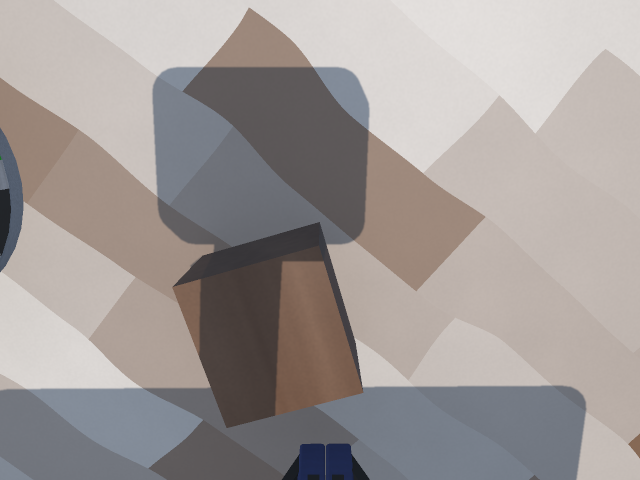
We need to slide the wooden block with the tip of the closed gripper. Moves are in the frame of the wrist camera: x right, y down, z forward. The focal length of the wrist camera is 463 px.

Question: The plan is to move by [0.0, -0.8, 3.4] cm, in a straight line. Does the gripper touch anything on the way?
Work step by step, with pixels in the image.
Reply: Path of the gripper's tip: [325, 465] to [324, 391]
Height above the table: 1.2 cm to -2.2 cm
After 1.3 cm, a finger hits the table at [345, 414].
Answer: Yes.
